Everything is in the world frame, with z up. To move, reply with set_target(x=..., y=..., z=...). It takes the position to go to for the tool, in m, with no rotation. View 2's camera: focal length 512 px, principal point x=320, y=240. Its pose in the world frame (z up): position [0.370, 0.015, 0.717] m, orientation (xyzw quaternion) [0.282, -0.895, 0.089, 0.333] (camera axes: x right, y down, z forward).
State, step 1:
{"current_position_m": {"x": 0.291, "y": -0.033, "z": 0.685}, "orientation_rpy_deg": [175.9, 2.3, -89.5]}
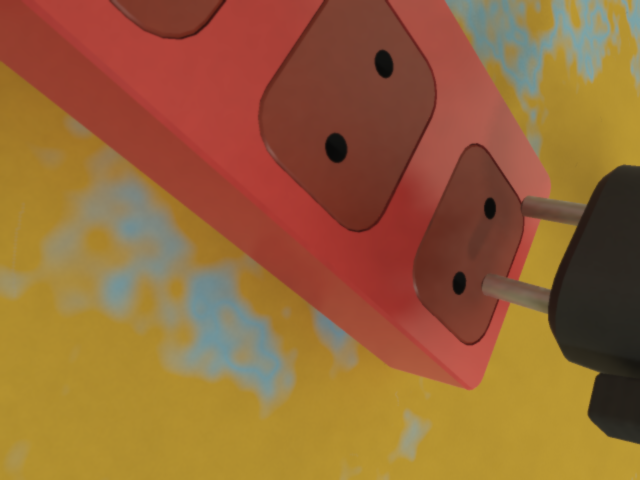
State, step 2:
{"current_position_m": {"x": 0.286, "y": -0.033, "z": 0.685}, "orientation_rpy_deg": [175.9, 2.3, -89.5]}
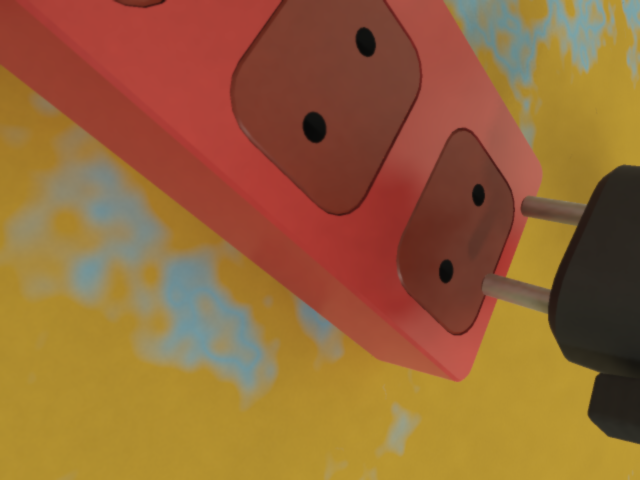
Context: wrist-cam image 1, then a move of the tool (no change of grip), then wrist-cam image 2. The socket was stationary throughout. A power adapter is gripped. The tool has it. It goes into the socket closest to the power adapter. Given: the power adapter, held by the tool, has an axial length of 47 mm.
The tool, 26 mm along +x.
set_target(x=0.312, y=-0.033, z=0.685)

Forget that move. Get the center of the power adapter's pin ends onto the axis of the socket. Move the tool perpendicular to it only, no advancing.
set_target(x=0.291, y=-0.032, z=0.685)

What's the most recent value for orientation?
[175.9, 2.3, -89.5]
